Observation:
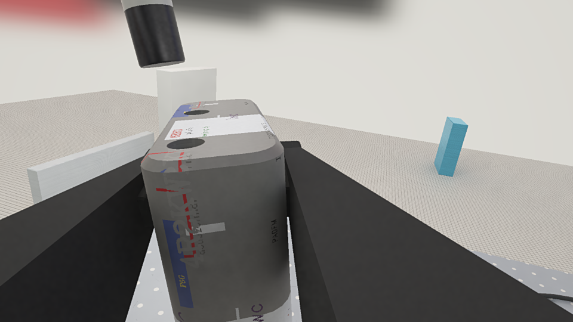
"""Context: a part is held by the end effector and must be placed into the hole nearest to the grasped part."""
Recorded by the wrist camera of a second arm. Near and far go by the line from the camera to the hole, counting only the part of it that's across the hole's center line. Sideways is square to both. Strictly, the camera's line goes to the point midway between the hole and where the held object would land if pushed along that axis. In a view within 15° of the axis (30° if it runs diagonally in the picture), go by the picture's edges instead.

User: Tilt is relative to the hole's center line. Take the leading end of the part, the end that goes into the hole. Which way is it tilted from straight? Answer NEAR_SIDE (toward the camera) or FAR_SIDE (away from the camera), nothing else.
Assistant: NEAR_SIDE
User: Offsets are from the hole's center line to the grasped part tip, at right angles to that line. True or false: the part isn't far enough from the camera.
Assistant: True
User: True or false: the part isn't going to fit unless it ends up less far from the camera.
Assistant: False
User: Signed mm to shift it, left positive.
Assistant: -2 mm
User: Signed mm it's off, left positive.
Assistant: 2 mm
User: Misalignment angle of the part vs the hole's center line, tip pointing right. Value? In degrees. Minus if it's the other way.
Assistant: 5
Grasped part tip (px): (163, 64)
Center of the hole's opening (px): (186, 143)
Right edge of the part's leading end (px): (185, 61)
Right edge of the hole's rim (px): (204, 140)
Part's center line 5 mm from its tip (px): (154, 30)
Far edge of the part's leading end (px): (164, 66)
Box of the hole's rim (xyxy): [166, 138, 204, 149]
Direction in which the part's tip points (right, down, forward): [0.16, 0.95, 0.27]
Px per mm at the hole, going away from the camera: 1.3
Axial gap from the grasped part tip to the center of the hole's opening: 16 mm
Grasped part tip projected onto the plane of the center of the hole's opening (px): (179, 159)
